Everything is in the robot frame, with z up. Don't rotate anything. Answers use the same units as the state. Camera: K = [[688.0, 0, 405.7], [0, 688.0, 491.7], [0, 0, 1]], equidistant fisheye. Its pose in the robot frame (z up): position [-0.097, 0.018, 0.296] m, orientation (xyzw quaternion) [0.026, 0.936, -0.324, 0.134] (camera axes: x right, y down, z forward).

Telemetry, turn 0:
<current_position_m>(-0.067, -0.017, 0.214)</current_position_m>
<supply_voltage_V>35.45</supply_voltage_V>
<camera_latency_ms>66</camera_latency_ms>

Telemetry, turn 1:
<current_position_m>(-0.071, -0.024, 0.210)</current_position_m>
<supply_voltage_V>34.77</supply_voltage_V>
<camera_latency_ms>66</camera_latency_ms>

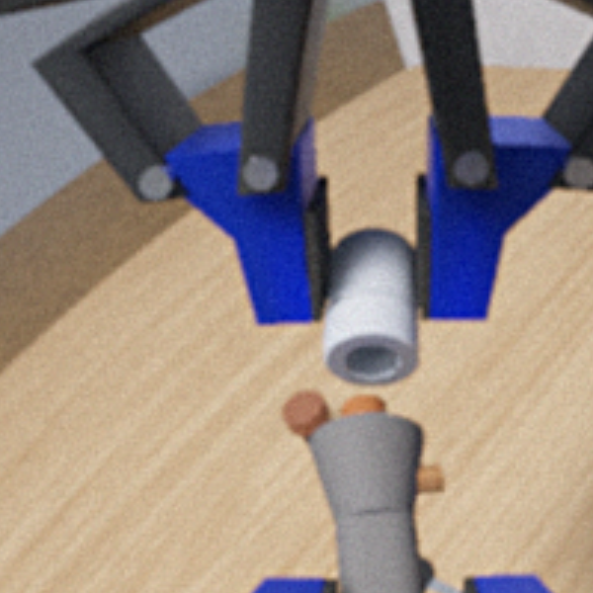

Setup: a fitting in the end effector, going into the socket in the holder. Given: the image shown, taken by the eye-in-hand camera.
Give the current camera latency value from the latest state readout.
66 ms
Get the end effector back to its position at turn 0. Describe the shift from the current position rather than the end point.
(0.004, 0.007, 0.004)
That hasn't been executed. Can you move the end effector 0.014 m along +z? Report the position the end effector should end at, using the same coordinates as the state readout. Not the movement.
(-0.071, -0.024, 0.224)
